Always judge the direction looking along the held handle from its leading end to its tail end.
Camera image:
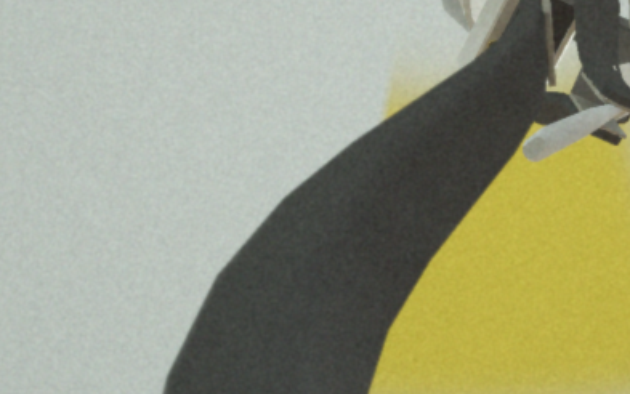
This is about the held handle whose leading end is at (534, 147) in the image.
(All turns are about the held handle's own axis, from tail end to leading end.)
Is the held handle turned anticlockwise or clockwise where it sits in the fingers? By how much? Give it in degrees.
clockwise, 22 deg

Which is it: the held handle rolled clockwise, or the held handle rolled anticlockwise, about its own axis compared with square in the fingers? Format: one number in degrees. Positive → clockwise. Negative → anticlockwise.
22
